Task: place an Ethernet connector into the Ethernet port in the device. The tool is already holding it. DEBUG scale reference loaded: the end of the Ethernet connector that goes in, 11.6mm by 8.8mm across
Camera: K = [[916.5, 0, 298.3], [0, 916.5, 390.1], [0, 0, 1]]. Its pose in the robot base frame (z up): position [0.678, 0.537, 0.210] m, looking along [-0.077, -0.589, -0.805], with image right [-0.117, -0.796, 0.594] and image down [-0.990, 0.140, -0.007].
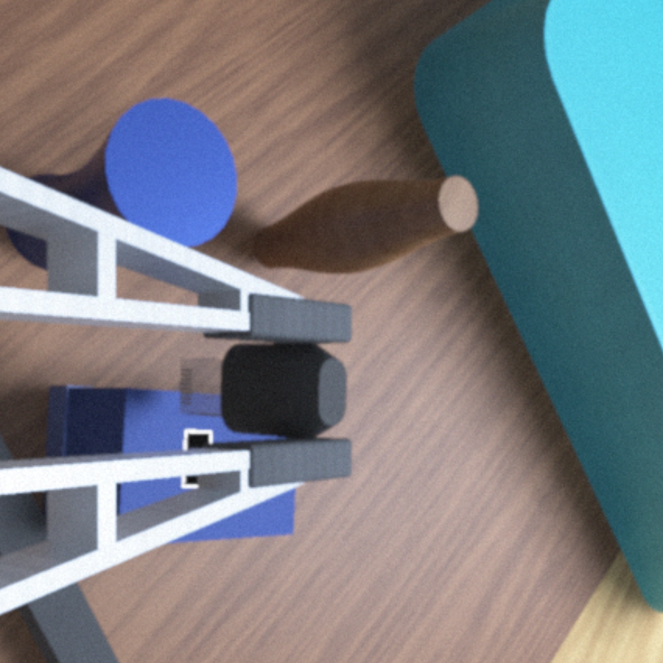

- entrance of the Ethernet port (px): [197, 458]
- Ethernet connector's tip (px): [191, 386]
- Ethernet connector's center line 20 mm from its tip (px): [257, 388]
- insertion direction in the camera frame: [-0.71, 0.00, 0.70]
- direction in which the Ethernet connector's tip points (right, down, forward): [-0.74, -0.03, 0.67]
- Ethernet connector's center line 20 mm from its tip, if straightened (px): [254, 386]
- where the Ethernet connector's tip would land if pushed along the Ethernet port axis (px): [164, 386]
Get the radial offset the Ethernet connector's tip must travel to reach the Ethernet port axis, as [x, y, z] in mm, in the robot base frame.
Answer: [-17.7, -6.9, -1.7]
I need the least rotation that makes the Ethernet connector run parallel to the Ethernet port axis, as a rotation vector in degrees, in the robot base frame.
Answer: [-2, 2, 0]
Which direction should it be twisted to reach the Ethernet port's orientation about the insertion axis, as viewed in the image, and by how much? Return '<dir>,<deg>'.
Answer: clockwise,3.5
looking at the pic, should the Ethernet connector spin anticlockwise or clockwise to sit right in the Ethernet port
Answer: clockwise
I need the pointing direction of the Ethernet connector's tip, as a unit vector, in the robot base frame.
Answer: [0.06, 0.19, -0.98]
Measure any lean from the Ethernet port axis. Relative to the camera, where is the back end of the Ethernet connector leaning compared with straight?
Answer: Away from the camera
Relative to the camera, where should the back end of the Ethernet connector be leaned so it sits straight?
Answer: Toward the camera
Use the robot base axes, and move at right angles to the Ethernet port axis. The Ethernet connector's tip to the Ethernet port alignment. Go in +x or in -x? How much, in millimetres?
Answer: -x, 17.7 mm
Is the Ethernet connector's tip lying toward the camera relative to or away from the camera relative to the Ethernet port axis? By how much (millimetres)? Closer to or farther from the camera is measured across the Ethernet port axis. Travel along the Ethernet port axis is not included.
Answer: toward, 10.4 mm
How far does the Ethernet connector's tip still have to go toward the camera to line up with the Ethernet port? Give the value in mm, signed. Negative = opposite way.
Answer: -10.4
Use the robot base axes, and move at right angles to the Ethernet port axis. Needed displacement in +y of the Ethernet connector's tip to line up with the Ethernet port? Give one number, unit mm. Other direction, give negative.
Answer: -6.9
